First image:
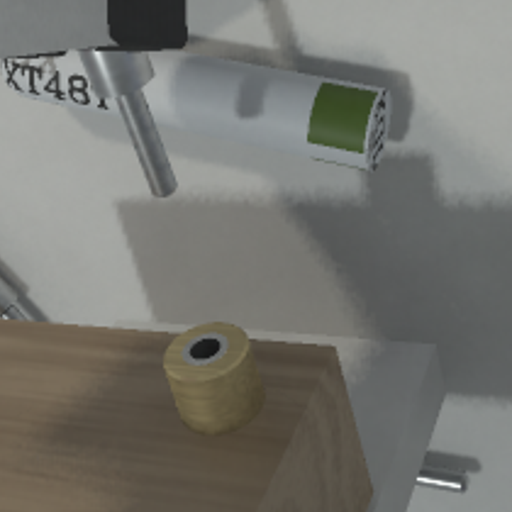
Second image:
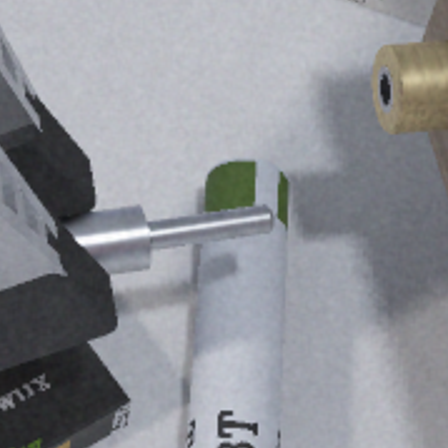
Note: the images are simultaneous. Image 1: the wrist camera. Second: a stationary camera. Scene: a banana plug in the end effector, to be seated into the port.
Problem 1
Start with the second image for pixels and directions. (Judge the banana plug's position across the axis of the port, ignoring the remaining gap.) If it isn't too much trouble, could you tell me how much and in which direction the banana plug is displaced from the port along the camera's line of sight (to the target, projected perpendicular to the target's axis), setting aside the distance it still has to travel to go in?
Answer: 7.5 mm away from the camera
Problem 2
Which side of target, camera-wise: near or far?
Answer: Far.
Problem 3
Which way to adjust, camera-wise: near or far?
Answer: Near.
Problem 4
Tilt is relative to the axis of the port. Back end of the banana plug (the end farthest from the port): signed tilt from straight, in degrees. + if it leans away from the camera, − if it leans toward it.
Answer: -2°
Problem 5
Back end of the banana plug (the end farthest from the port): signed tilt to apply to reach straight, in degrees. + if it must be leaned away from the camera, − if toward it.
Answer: 2°
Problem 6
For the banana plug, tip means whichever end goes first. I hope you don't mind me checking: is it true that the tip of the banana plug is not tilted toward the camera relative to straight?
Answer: Yes
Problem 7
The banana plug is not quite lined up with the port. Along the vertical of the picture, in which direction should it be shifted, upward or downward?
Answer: Upward
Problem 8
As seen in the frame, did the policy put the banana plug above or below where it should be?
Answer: Below
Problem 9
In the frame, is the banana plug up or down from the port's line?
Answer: It's down from the line in the frame.
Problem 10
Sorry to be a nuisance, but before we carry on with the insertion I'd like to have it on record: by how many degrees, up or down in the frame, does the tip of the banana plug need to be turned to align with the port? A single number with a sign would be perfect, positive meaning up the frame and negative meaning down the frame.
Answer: -4°
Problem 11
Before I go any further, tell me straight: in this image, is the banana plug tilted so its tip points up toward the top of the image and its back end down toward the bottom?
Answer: Yes
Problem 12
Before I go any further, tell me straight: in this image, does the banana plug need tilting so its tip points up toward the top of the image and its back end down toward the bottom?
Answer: No
